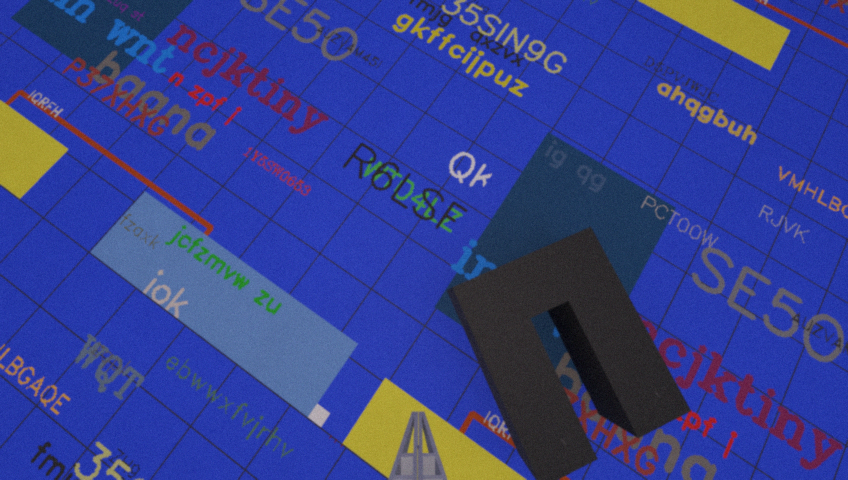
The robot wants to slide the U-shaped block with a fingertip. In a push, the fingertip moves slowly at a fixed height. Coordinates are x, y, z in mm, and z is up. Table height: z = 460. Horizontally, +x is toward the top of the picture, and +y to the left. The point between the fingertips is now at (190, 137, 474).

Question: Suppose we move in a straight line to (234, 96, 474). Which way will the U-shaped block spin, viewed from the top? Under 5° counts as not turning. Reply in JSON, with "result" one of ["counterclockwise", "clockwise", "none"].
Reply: {"result": "clockwise"}
